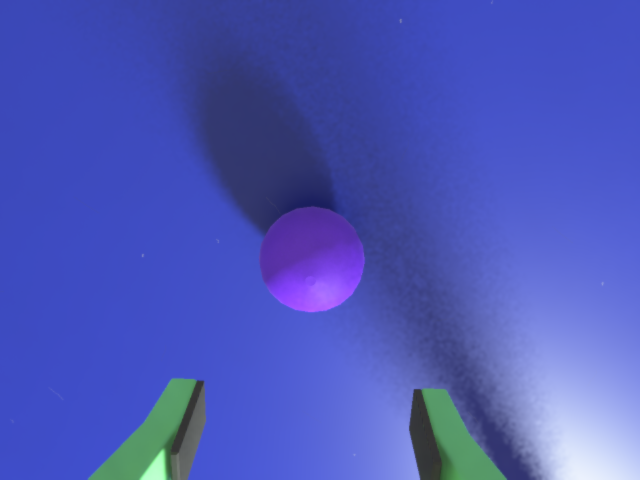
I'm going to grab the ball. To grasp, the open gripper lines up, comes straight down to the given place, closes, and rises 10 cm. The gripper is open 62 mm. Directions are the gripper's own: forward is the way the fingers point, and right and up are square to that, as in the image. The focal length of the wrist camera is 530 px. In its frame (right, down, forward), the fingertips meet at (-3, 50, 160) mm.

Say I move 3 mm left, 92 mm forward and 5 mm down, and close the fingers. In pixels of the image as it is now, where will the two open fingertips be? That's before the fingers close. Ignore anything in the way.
(239, 286) and (371, 292)

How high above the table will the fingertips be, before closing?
45 mm

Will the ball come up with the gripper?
No

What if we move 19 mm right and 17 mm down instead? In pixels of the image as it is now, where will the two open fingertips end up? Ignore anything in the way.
(267, 448) and (465, 456)

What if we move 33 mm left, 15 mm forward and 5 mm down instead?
(115, 382) and (302, 389)

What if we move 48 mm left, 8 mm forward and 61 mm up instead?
(31, 191) and (256, 201)

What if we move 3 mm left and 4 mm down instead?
(196, 412) and (400, 420)

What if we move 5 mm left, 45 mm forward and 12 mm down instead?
(219, 354) and (378, 361)

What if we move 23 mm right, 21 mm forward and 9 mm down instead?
(285, 388) and (464, 395)
